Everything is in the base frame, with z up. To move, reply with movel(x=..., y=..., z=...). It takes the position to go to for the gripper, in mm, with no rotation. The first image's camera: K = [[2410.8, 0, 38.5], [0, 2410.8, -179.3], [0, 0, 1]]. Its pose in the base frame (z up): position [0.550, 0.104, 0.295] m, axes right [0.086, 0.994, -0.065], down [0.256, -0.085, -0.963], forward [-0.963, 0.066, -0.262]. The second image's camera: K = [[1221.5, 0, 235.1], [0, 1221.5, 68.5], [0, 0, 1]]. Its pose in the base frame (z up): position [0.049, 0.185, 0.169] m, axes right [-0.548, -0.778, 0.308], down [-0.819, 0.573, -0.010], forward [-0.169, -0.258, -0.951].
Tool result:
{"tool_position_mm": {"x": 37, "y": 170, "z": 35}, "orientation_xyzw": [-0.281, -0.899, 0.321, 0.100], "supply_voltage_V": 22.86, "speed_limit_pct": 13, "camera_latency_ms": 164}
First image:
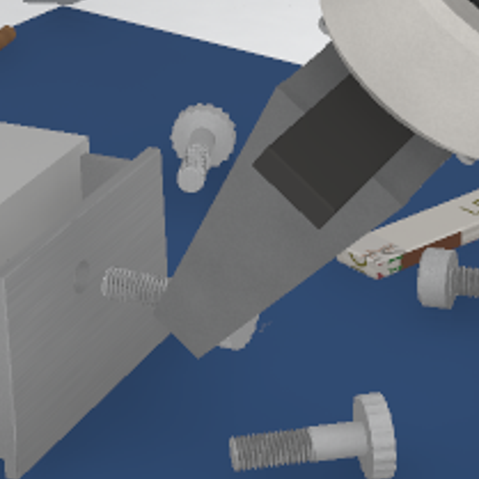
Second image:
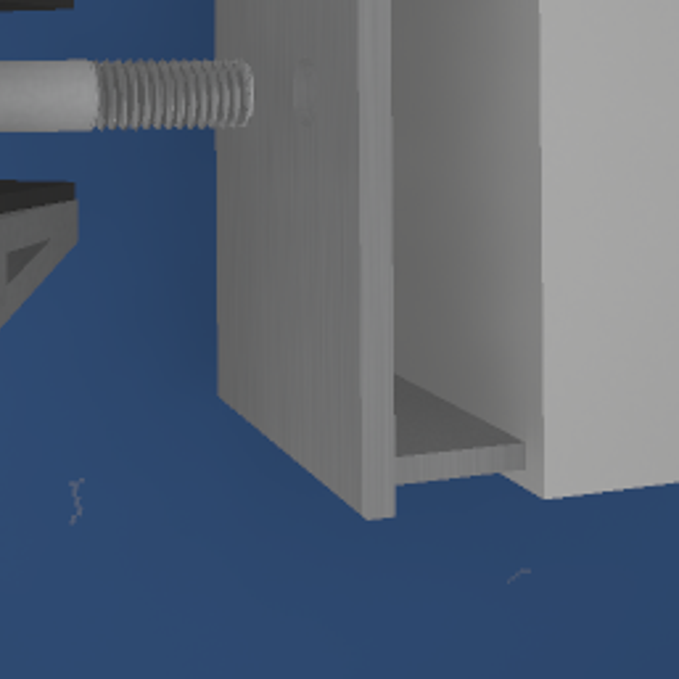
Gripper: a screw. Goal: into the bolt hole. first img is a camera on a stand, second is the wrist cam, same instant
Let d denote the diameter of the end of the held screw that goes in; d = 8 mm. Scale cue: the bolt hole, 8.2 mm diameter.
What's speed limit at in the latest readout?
13%
